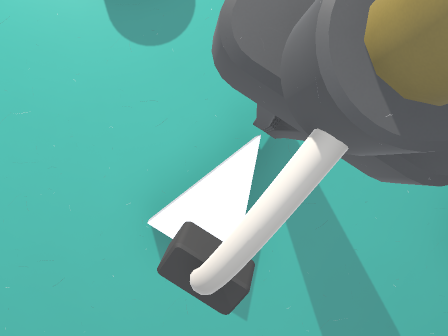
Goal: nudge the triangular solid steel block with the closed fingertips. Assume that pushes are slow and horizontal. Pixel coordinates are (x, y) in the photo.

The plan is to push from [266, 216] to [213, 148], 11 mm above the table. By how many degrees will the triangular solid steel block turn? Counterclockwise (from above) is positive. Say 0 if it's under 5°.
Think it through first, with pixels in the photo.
In the photo, it goes mostly up.
The center of mass is at [212, 209].
The push's line passes right of the center of mass.
Pushing up, right of the center of mass, turns it counterclockwise.
Answer: 39
